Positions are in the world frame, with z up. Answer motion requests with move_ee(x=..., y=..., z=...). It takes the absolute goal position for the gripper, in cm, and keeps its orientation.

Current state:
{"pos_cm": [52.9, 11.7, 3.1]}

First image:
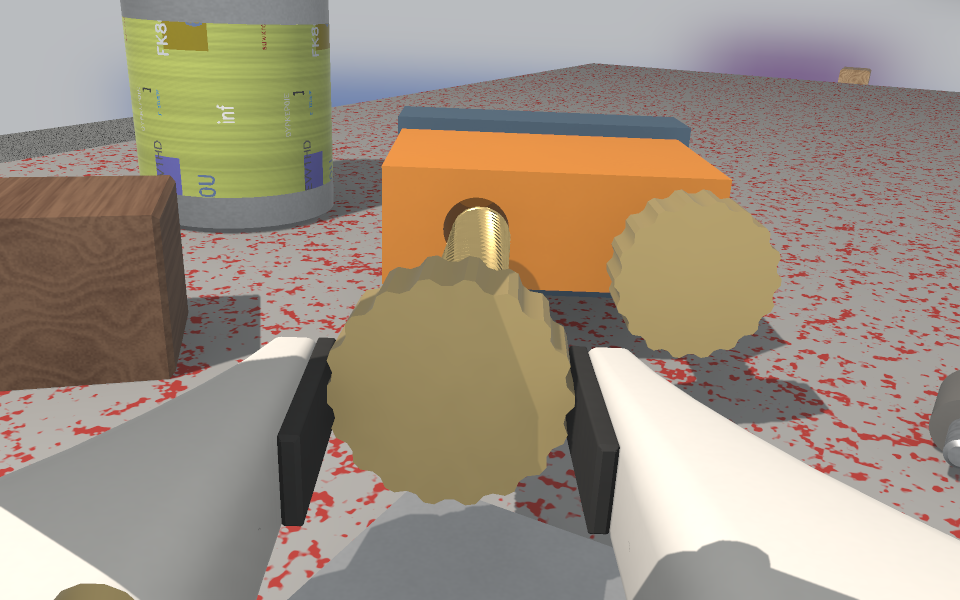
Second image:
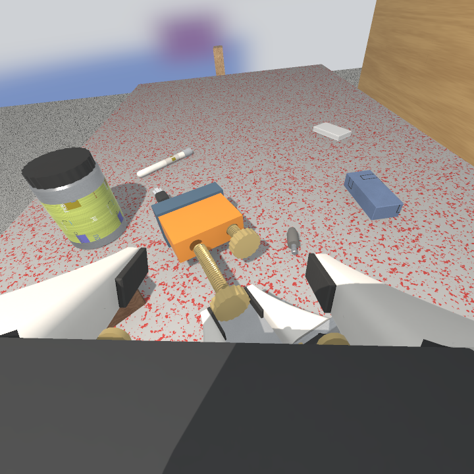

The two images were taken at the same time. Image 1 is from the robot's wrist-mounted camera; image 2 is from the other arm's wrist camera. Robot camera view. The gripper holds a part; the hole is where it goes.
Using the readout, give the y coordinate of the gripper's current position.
11.7 cm
